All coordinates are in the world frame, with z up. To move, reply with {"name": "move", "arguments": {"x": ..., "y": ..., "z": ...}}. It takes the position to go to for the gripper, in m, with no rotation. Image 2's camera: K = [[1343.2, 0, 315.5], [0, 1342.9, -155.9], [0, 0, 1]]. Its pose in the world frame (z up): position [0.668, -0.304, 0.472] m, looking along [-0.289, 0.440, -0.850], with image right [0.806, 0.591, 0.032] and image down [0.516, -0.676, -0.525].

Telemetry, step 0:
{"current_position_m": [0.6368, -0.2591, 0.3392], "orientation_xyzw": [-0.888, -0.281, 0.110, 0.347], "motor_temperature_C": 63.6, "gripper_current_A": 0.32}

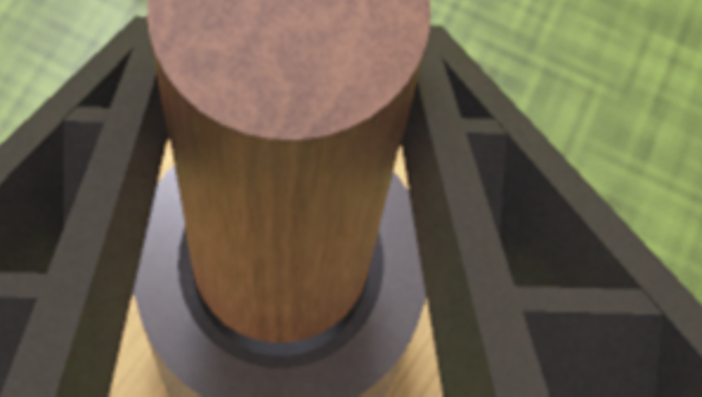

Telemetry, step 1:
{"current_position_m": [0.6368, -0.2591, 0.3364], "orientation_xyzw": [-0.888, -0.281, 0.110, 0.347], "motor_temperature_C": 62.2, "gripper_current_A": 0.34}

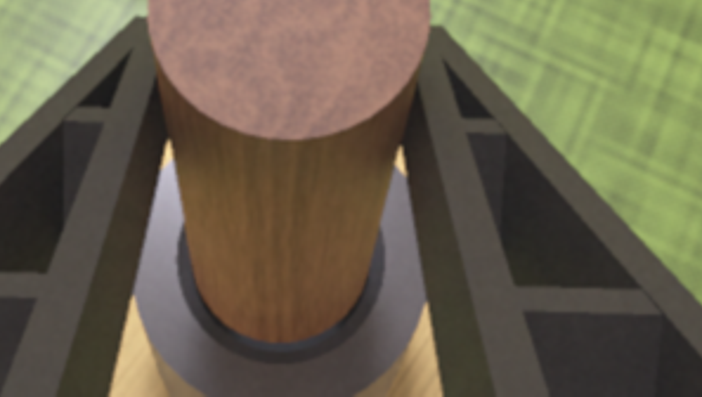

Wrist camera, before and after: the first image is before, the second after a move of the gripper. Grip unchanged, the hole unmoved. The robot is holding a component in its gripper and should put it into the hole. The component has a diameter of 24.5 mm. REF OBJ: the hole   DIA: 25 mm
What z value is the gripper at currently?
0.3364

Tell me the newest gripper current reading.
0.34 A

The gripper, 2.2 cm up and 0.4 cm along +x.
{"name": "move", "arguments": {"x": 0.6408, "y": -0.2591, "z": 0.3584}}
